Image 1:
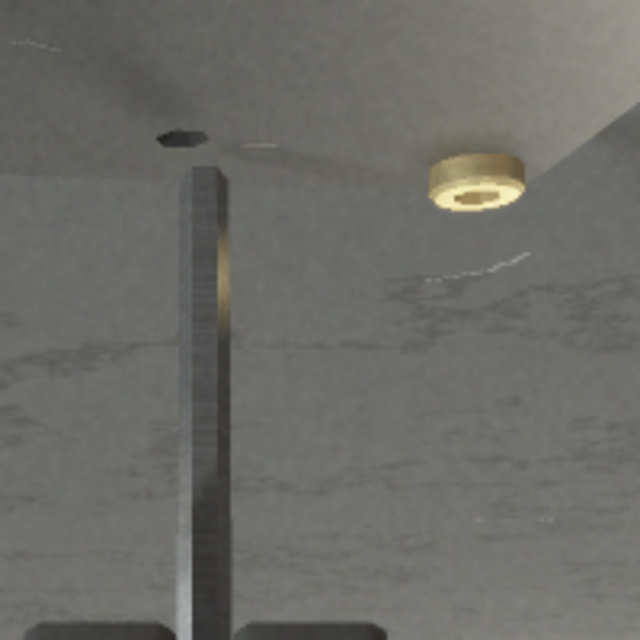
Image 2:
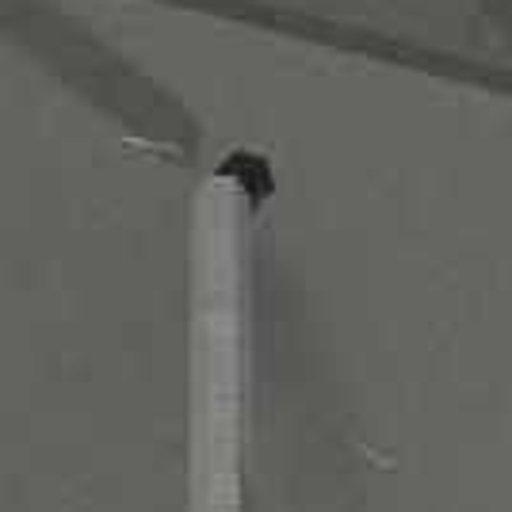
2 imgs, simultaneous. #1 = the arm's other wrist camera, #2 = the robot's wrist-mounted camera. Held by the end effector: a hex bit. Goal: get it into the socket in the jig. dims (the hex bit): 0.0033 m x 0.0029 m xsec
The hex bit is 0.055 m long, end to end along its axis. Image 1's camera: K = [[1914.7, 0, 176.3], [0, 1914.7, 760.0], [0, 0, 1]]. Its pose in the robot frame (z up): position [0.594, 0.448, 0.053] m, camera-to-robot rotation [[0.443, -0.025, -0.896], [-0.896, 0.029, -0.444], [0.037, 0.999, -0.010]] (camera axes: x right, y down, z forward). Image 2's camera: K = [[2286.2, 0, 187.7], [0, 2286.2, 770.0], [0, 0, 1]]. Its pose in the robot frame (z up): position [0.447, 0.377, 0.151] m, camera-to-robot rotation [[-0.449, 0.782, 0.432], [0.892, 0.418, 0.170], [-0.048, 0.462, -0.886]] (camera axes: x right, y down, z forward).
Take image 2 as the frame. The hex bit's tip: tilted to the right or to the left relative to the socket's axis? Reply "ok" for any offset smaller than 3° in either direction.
ok
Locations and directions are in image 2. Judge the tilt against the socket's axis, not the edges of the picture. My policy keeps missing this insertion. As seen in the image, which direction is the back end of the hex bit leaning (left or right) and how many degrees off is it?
Right, 2.1 degrees
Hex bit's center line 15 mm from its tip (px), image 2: [221, 345]
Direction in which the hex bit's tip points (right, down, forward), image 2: [0.01, -0.74, 0.68]
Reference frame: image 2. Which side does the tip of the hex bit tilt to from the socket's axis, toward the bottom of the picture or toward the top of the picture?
Up
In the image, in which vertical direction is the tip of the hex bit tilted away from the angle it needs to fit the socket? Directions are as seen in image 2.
Up
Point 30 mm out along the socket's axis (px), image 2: [229, 321]
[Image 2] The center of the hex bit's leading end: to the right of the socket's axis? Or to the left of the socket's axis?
Left
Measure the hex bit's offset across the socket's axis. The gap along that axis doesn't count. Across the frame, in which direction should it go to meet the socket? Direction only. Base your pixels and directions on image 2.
right
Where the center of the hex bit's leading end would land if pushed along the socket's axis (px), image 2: [222, 184]
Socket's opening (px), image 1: [182, 139]
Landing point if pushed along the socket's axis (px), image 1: [202, 137]
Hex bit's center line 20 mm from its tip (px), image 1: [204, 435]
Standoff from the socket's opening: 2.8 mm
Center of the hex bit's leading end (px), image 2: [221, 194]
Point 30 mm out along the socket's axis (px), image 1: [198, 577]
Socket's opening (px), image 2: [244, 181]
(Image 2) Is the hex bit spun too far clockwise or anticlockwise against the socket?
anticlockwise
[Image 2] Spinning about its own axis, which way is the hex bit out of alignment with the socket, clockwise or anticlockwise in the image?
It's out anticlockwise.
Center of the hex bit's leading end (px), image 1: [204, 177]
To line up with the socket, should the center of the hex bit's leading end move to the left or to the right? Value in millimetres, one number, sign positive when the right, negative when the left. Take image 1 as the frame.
-1.4
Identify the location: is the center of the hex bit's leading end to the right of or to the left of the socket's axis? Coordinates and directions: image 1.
Right
